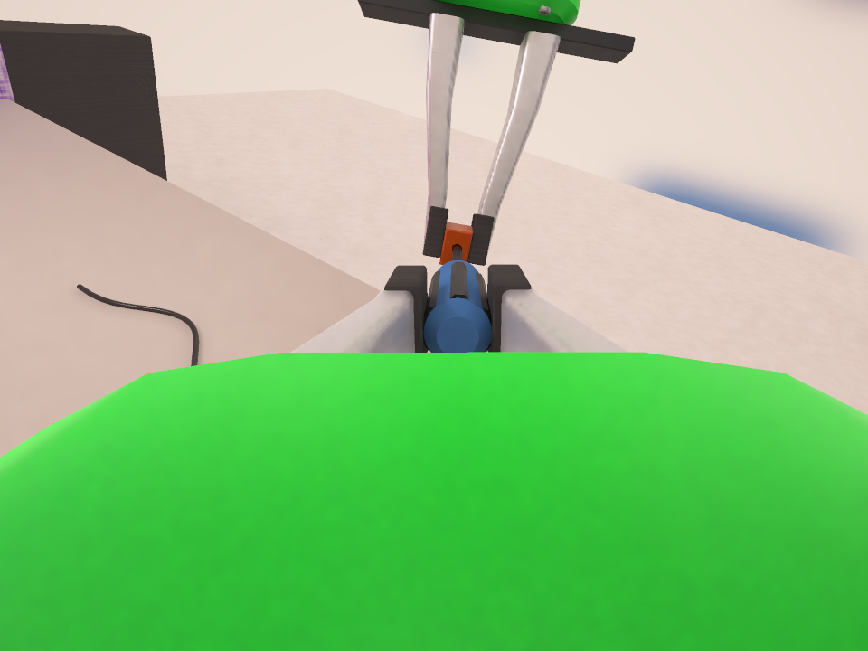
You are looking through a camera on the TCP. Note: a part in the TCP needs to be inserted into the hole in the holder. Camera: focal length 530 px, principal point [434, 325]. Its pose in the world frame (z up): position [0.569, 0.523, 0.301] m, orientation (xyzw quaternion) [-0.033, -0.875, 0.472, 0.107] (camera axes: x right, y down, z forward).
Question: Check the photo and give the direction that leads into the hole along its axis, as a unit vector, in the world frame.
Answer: [-0.23, -0.96, -0.18]

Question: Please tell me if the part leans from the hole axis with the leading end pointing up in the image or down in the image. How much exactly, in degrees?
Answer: 4° down

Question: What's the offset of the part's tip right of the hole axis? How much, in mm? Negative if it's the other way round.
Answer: 0.2

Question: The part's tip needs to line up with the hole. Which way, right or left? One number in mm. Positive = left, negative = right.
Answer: 0.2

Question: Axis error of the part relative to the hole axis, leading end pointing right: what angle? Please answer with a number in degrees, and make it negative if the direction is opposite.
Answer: 0

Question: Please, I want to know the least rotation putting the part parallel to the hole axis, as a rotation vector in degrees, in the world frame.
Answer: [-4, 1, 1]

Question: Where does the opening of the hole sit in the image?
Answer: [456, 248]

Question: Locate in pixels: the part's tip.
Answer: [457, 250]

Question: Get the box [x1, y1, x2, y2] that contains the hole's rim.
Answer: [451, 243, 461, 254]

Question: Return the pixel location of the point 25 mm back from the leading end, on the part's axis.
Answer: [457, 260]

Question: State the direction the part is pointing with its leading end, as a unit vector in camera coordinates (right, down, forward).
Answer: [0.04, -0.30, 0.95]

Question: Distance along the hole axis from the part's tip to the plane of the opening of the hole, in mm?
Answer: Hard to tell from nearly end-on: probably 0 to 14 mm. A look from the side would help.

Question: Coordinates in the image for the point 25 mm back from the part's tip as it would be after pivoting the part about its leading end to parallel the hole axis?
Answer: [457, 265]

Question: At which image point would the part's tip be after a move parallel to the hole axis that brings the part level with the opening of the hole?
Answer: [457, 248]
